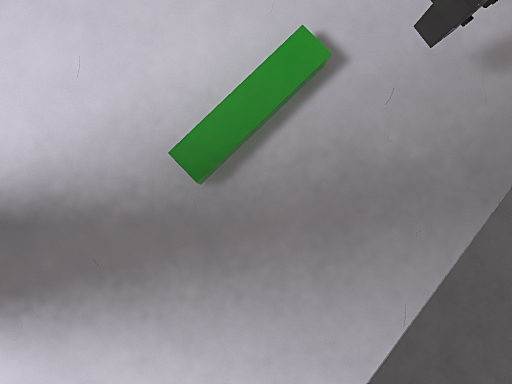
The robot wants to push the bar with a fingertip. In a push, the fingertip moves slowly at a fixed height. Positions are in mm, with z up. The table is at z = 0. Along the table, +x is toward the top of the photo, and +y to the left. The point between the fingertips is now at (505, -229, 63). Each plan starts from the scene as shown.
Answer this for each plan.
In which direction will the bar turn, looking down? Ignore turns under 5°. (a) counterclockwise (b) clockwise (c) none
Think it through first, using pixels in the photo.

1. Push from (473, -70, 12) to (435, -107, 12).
Center of mass: (250, 106)
Path: (155, 115) to (210, 172)
Looking along the push, its line passes 50 mm right of the center of mass.
Pushing on the right turns it counterclockwise.
Answer: a

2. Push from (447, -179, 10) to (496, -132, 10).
Center of mass: (250, 106)
Path: (320, 154) to (248, 81)
Looking along the push, its line passes 11 mm right of the center of mass.
Pushing on the right turns it counterclockwise.
Answer: a

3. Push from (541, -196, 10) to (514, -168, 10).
Center of mass: (250, 106)
Path: (343, 16) to (302, 55)
The line of the push goes through the center of mass.
That leaves almost no lever to turn it.
Answer: c

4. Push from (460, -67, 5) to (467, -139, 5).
Center of mass: (250, 106)
Path: (154, 136) to (259, 126)
Looking along the push, its line passes 13 mm right of the center of mass.
Pushing on the right turns it counterclockwise.
Answer: a
